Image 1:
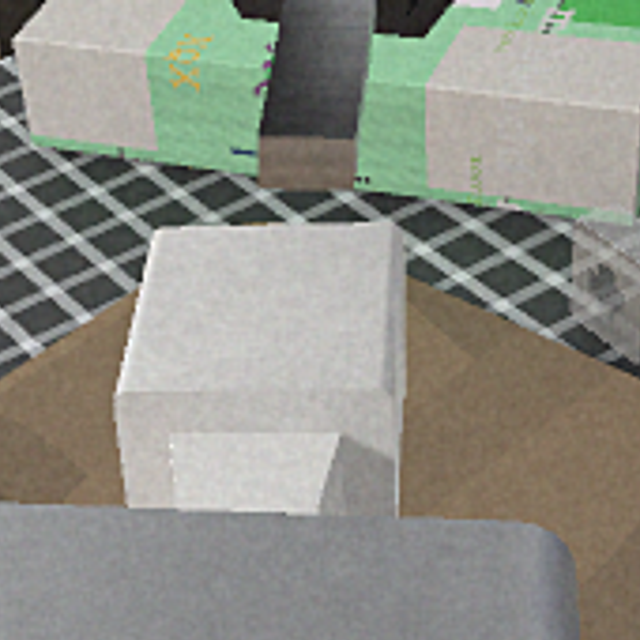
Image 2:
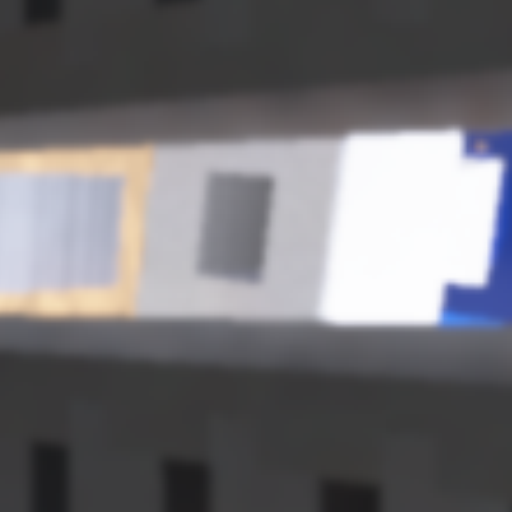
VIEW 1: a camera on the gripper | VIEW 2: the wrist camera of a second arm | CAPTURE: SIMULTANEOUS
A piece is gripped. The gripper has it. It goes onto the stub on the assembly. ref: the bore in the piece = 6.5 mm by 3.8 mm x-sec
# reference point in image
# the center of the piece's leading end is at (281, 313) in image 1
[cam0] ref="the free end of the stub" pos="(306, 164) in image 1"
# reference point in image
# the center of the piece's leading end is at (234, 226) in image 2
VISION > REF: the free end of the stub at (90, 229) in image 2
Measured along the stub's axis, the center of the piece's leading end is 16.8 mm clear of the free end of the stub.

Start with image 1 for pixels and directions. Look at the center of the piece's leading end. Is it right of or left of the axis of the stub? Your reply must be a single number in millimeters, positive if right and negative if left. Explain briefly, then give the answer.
Leading end at (281, 313), stub at (306, 164)
Gap along the axis ≈ 16.8 mm
Pushed straight on, it lands at (305, 166)
Its miss has a component of 0.8 px left
Scale that way ≈ 16.35 px/mm
Offset = 0.8 / 16.35 = 0.0 mm
=> 0.0

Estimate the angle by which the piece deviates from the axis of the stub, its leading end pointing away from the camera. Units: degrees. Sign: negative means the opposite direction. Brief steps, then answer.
Leading end at (281, 313)
10 mm back along its center line: (267, 416)
If it were straight, that would be at (265, 416)
The difference has a component of 0.4 px closer to the camera
At about 16.55 px/mm, that's 0.4 / 16.55 = 0.0 mm
Its tail end leans asin(0.0 / 10) = 0° that way
=> 0

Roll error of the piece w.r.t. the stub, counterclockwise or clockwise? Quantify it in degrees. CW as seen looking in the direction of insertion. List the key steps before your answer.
Across its leading end, its midline runs from (161, 315) to (404, 311)
Matched to the stub, that would run from (160, 310) to (404, 316)
So it's rolled about 3° counterclockwise
=> 3° counterclockwise

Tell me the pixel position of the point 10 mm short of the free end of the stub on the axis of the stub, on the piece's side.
(293, 247)

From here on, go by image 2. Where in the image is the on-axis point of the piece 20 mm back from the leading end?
(378, 220)

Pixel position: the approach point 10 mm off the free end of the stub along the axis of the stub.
(181, 227)

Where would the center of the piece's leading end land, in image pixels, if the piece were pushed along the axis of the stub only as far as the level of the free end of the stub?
(86, 230)
